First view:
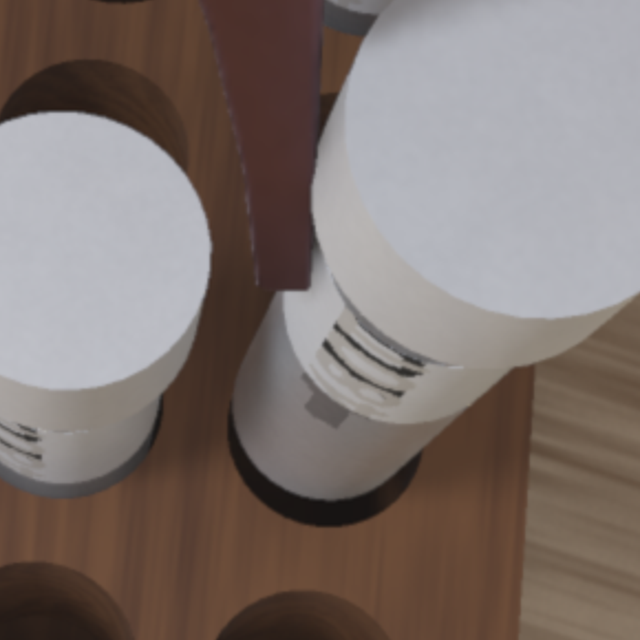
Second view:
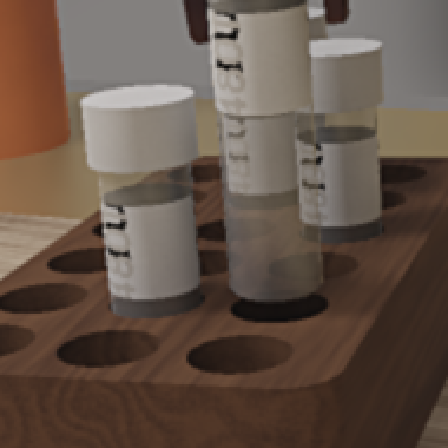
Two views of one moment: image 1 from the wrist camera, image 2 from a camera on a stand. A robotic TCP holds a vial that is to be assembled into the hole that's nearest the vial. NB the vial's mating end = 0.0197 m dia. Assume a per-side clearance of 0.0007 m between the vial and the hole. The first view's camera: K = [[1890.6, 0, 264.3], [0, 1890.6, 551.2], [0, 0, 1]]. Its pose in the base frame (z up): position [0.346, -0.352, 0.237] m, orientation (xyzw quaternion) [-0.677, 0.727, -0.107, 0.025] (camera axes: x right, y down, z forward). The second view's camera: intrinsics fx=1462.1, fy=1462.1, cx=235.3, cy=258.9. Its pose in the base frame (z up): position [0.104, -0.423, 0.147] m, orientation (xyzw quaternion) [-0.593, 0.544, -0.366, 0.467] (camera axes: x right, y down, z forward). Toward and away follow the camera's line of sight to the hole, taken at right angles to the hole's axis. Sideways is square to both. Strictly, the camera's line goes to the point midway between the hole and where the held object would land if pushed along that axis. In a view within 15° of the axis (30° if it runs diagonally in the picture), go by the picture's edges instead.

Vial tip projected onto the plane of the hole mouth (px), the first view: (320, 417)
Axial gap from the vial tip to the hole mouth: 3.8 mm
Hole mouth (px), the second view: (279, 306)
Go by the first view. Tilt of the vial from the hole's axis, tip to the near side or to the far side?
Far side
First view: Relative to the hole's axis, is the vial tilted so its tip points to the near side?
No
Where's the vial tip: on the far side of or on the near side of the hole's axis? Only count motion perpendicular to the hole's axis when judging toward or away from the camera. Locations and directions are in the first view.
Far side
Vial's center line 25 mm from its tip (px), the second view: (269, 175)
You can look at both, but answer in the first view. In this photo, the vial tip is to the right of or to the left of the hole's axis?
Left
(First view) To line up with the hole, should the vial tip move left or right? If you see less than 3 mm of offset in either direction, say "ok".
ok
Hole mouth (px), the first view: (326, 430)
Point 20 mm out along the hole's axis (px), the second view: (273, 216)
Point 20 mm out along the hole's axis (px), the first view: (355, 377)
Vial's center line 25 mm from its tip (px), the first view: (368, 350)
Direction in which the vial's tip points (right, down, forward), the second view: [0.07, 0.93, 0.35]
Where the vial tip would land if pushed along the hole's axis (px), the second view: (277, 304)
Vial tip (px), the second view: (276, 287)
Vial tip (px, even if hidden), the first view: (325, 407)
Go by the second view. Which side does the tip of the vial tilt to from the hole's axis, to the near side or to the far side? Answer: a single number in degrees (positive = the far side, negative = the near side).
3
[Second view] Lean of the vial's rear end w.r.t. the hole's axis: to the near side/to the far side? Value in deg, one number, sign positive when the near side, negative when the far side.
3
